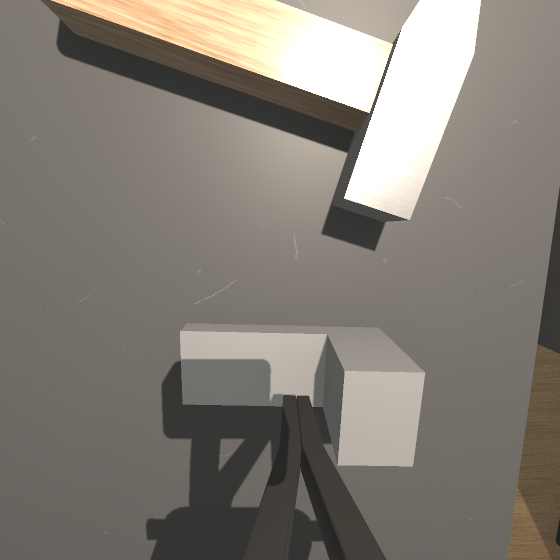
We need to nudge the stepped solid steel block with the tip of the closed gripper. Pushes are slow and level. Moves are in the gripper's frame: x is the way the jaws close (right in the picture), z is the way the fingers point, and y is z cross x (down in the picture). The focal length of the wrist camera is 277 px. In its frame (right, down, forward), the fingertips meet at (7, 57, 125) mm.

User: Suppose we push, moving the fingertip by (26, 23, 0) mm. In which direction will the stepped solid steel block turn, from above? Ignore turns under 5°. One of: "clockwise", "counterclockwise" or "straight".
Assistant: counterclockwise

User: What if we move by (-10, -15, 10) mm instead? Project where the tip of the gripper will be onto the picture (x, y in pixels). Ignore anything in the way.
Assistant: (274, 364)

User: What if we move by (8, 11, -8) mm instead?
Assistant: (314, 440)
